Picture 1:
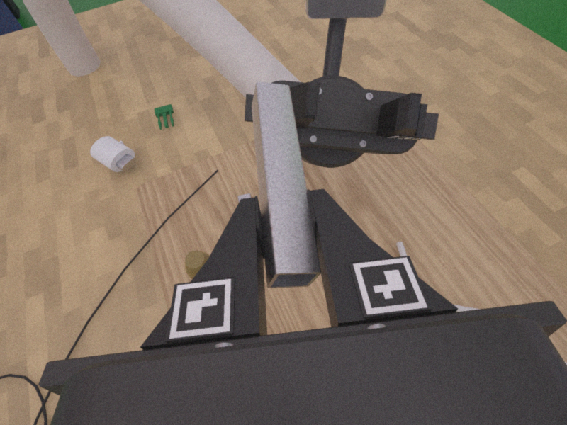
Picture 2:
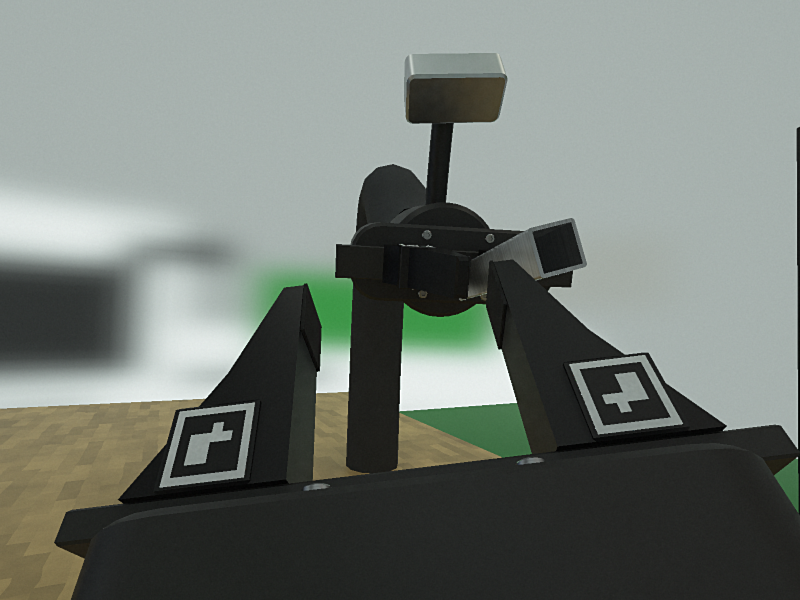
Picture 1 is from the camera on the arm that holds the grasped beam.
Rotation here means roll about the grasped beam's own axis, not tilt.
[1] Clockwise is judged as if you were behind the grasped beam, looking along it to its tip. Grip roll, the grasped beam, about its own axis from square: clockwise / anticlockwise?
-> Clockwise
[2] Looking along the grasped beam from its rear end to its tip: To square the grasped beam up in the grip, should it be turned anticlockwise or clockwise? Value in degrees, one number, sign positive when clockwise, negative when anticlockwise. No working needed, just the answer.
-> -17
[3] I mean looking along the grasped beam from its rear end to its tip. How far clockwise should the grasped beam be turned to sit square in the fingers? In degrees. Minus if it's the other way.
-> -17
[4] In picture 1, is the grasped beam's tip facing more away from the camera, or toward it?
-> Away
